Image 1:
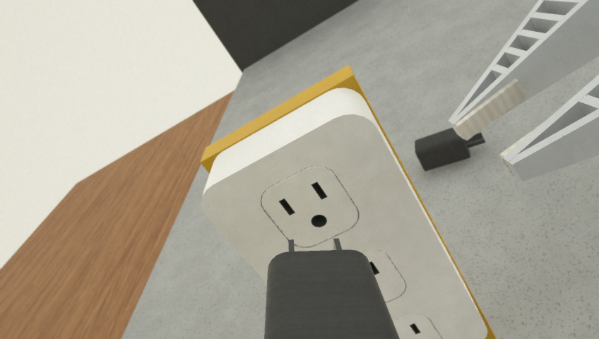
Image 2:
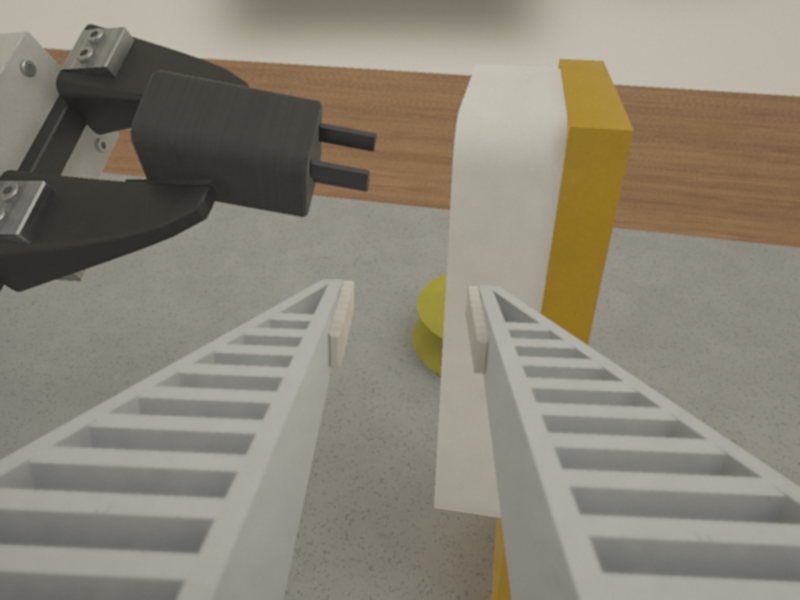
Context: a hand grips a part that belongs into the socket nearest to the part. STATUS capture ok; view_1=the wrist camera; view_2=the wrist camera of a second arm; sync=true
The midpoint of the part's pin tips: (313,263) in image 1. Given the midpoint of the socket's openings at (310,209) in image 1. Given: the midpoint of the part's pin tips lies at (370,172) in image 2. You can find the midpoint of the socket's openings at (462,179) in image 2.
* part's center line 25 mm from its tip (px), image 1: (322,322)
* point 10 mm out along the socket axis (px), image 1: (311,228)
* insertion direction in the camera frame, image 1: [-0.02, -0.51, 0.86]
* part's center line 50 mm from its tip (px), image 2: (193,139)
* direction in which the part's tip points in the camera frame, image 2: [0.98, 0.17, 0.06]
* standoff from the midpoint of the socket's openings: 26 mm
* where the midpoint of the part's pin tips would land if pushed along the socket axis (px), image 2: (462,179)
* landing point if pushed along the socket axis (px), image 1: (309,209)
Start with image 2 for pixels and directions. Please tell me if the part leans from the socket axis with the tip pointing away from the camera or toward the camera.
away
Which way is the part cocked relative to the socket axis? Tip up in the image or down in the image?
down
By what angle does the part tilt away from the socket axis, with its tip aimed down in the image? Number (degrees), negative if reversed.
6
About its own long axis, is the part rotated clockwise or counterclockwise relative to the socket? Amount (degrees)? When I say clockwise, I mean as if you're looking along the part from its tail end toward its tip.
clockwise, 31°
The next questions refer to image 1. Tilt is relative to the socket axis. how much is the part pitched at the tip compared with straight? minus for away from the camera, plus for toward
-12°
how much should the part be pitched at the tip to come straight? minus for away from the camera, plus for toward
+12°
